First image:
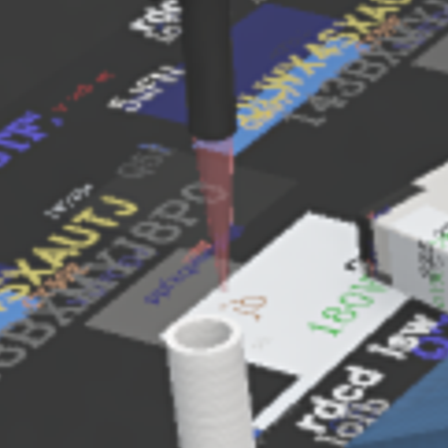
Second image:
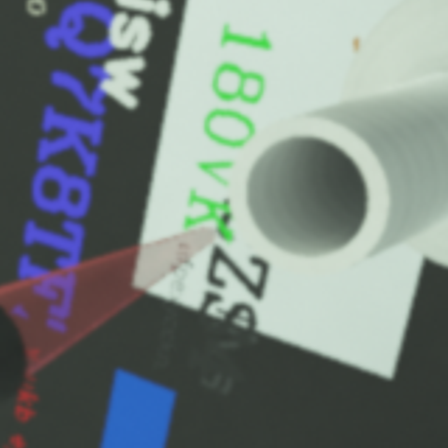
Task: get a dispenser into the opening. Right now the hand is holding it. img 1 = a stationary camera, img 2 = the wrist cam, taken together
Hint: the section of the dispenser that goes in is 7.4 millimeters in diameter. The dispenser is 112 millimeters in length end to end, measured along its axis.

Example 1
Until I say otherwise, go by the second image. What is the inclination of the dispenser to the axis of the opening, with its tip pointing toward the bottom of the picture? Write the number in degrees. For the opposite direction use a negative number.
-3

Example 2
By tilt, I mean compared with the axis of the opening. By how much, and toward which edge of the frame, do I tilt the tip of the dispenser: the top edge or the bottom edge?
3° toward the bottom edge

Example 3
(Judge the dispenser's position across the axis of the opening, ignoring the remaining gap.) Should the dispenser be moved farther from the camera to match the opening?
No

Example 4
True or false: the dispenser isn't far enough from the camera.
False

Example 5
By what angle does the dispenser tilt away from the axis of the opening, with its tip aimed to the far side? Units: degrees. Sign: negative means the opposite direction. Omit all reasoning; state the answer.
-3

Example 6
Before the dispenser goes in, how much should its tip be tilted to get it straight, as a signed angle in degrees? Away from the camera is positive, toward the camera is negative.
+3°
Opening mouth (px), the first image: (203, 334)
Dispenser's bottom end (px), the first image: (224, 290)
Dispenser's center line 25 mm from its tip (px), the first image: (215, 170)
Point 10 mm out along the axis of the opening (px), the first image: (197, 289)
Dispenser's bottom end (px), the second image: (208, 234)
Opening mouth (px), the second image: (305, 196)
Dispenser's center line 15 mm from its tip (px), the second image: (113, 281)
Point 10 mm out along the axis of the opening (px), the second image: (251, 217)
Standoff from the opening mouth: 9.0 mm
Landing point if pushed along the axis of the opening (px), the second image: (257, 215)
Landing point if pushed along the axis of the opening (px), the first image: (229, 331)

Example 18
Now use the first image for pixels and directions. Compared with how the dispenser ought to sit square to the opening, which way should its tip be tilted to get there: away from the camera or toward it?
Away from the camera

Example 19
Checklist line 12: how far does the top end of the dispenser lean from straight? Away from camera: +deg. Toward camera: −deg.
3°
